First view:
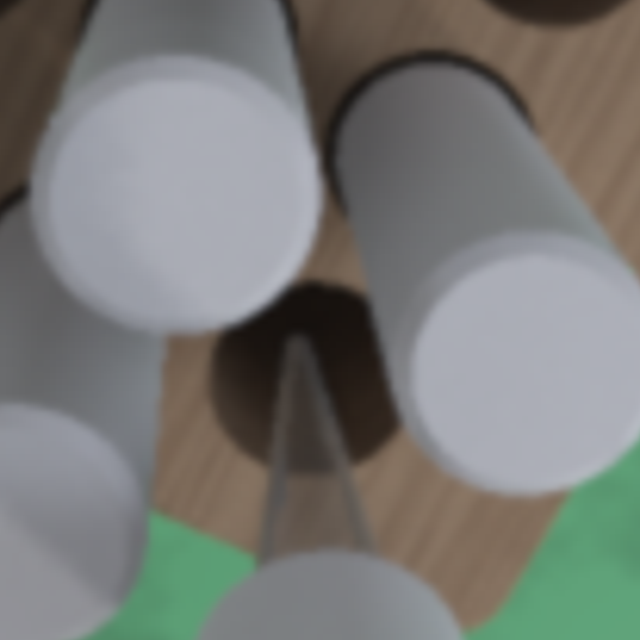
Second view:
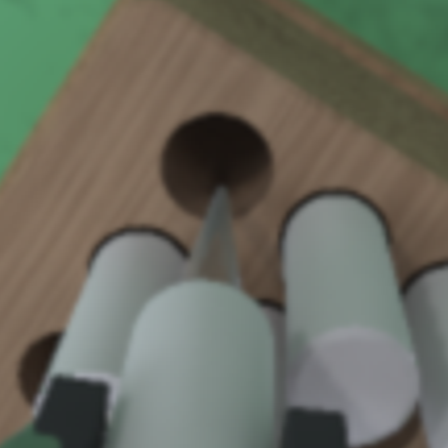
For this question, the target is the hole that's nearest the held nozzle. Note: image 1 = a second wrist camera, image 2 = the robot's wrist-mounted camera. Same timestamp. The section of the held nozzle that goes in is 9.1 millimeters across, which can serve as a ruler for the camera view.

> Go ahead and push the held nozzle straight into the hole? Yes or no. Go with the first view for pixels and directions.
No. Shift the held nozzle 3 mm away from the viewer. Then slide it straight in.
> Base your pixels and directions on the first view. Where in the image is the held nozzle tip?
(297, 347)
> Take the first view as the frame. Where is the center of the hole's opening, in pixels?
(311, 380)
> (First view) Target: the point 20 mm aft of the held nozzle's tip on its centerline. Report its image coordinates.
(306, 438)
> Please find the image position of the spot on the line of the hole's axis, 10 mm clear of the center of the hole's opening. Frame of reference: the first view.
(317, 424)
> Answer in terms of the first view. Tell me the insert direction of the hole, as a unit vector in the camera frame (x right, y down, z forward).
[0.01, -0.48, 0.88]
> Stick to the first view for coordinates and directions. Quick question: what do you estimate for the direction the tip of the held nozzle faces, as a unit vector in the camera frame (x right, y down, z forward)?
[0.02, -0.47, 0.88]
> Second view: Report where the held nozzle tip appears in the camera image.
(221, 193)
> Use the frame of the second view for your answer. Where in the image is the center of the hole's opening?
(216, 167)
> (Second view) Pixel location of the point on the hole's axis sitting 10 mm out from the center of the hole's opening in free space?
(213, 187)
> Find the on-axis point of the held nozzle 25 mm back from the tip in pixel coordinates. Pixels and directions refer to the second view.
(214, 250)
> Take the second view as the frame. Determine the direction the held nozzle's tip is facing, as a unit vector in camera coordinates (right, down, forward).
[0.03, -0.10, 0.99]
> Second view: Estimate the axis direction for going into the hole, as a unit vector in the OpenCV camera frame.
[0.04, -0.10, 0.99]
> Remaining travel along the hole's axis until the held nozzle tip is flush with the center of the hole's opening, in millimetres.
2 mm
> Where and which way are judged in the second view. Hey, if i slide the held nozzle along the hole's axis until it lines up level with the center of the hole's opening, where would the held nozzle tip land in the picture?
(222, 190)
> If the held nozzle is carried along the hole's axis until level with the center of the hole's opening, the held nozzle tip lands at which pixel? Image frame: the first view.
(296, 341)
